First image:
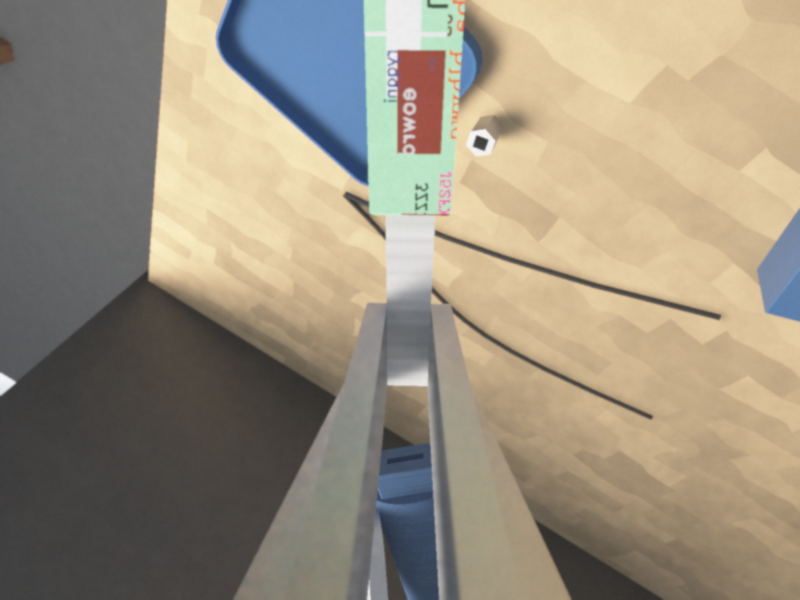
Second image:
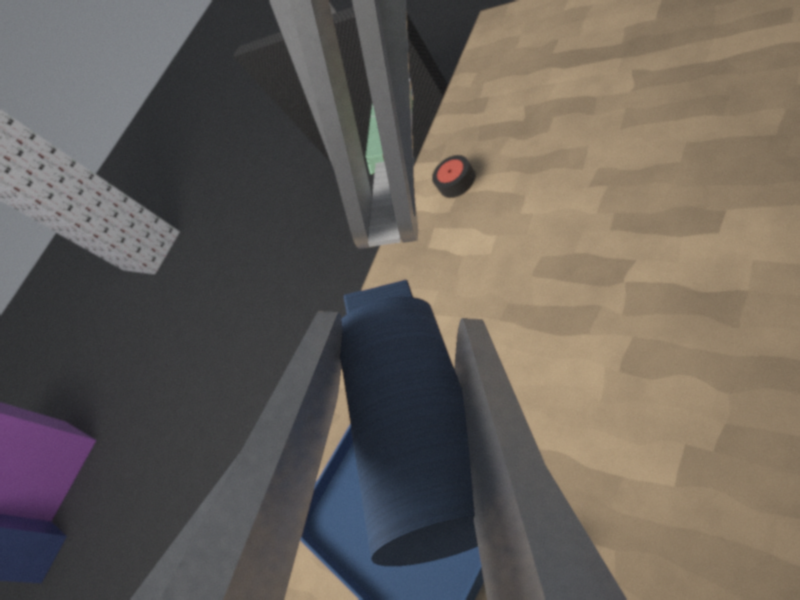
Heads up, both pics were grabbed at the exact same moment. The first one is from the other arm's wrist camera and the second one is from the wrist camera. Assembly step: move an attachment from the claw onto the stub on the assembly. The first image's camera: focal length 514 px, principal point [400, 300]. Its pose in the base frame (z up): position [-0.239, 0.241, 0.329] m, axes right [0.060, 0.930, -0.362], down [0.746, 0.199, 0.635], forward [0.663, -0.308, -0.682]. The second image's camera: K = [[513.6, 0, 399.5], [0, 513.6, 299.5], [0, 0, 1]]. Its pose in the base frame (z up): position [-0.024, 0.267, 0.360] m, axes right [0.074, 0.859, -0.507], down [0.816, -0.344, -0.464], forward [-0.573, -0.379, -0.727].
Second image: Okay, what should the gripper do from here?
Tilt the attachment's rear end 12° to the left and 6° further from the camera, pivoting on its leading end. Turn it 2° anticlockwise, as seen from its rear end. Shift the attachment 0.7 mm to the right and 1.4 mm further from the camera. Then push it straight on.

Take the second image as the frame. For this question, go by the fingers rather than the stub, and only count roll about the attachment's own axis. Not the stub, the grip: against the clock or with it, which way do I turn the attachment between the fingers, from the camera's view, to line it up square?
with

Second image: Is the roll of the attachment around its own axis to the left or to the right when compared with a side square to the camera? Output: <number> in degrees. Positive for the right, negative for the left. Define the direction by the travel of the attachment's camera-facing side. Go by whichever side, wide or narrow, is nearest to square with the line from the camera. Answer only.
0
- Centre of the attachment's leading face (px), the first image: [405, 458]
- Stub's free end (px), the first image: [407, 383]
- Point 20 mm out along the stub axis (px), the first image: [406, 437]
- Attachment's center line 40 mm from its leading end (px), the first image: [432, 546]
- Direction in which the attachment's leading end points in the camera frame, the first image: [-0.22, -0.85, -0.47]
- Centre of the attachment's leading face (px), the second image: [378, 299]
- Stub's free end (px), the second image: [384, 242]
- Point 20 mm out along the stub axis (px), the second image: [381, 286]
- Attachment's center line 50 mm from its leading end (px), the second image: [418, 450]
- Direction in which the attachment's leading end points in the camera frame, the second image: [-0.20, -0.64, 0.74]
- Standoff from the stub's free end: 26.7 mm
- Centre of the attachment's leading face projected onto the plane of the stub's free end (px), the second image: [382, 239]
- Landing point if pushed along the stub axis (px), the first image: [406, 387]

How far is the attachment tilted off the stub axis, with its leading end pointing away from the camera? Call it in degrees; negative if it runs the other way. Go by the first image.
3

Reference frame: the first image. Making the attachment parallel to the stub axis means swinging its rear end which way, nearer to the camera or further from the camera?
Further
